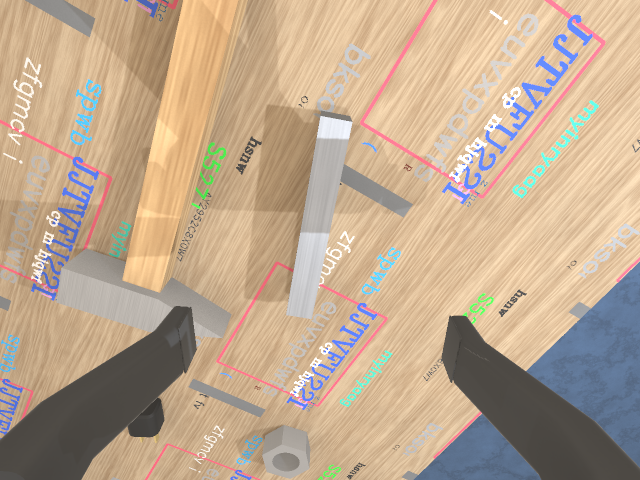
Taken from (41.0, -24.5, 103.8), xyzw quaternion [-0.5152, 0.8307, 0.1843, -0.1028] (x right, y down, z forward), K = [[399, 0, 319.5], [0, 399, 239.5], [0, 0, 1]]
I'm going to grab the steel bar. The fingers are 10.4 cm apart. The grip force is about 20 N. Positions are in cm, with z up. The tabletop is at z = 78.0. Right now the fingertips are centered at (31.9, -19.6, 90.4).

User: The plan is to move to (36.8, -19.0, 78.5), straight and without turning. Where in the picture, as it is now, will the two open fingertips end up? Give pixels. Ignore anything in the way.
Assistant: (199, 163) and (360, 168)

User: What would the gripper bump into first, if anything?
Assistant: The hammer
